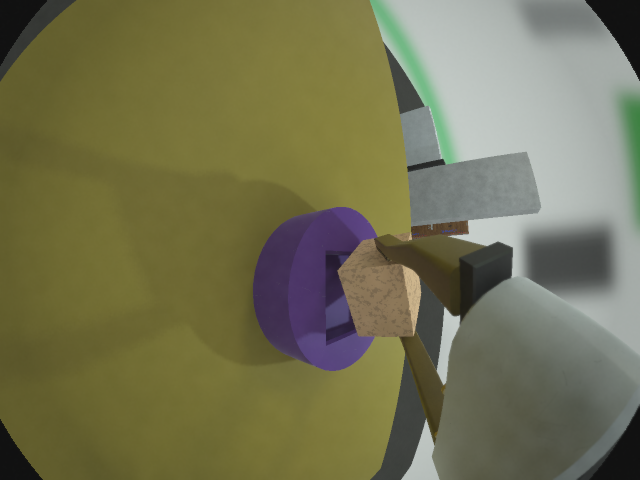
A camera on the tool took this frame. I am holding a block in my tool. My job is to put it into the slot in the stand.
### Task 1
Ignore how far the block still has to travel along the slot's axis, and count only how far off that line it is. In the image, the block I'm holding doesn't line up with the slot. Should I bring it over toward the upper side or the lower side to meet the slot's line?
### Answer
lower
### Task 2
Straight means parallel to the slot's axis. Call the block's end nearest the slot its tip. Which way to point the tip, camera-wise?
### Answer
Away from the camera.
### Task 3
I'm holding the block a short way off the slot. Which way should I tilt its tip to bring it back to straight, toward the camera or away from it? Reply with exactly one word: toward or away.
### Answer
away
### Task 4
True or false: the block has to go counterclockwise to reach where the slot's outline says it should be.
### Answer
False.
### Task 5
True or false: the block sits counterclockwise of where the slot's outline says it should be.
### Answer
True.
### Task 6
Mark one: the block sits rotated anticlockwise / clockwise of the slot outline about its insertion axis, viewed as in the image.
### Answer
anticlockwise
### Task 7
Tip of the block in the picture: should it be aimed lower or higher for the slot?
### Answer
higher
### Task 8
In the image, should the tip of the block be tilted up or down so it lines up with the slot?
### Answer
up
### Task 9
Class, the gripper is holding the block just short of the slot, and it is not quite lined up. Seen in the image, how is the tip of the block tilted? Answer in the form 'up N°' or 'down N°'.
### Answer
down 7°
